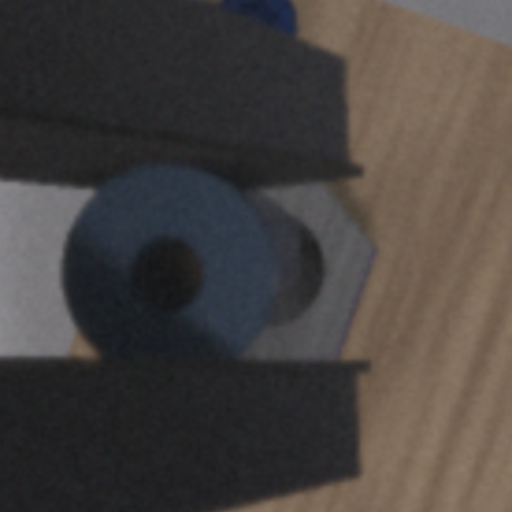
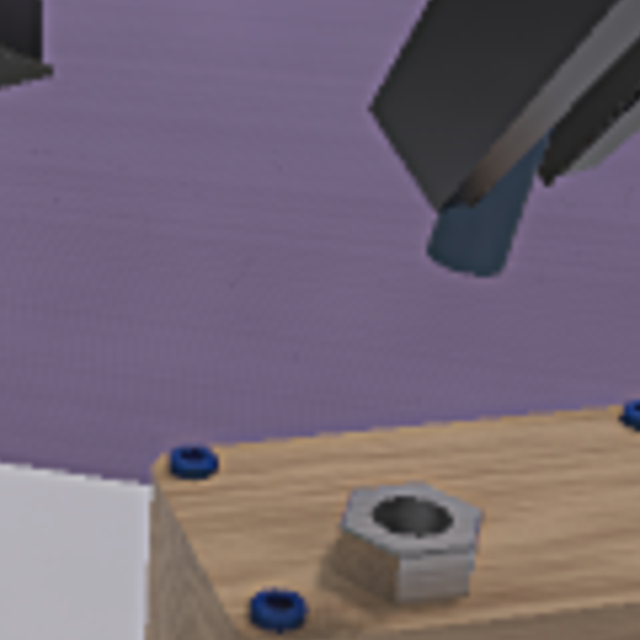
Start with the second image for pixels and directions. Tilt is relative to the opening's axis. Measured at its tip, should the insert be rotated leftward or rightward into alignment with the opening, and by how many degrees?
Rightward, 8.9°

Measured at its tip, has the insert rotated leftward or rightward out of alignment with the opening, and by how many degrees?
Leftward, 8.9°

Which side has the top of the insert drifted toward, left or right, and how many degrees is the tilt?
Right, 8.9°

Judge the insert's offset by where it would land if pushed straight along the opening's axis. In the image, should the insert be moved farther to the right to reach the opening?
No

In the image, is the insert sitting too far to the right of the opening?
Yes

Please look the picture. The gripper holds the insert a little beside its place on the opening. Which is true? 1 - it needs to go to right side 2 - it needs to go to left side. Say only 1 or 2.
2
